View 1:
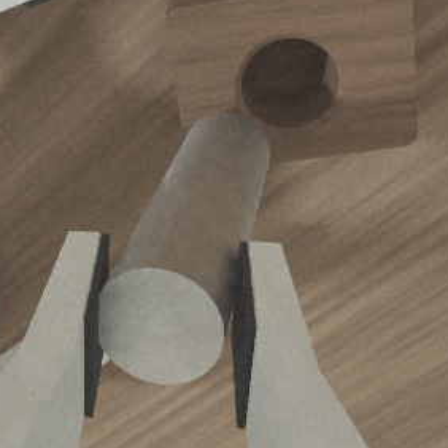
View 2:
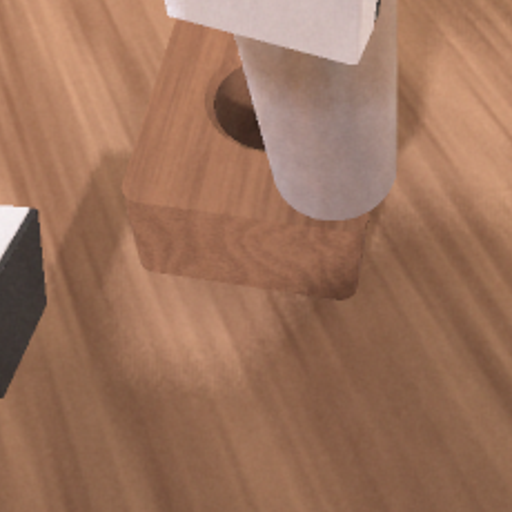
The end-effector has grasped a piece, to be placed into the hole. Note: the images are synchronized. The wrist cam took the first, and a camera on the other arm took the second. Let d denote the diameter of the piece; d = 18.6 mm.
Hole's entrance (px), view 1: [290, 86]
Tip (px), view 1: [226, 153]
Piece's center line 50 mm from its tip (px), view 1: [182, 263]
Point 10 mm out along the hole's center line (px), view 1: [295, 104]
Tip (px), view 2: [334, 164]
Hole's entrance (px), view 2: [274, 97]
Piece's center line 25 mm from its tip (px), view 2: [321, 69]
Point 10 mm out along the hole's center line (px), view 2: [274, 55]
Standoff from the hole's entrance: 4 mm
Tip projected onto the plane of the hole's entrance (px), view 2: [332, 180]
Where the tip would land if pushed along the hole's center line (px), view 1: [225, 145]
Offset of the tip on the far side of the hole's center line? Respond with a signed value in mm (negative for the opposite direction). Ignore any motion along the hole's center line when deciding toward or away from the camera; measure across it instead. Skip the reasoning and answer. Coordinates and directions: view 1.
+11
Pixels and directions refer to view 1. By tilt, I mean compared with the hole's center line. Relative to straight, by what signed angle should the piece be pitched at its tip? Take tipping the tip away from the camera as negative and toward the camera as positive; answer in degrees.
+6°
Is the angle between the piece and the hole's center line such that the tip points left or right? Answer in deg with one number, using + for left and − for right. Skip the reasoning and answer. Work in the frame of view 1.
-9
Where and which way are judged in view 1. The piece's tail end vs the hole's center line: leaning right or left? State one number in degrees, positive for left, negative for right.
+9
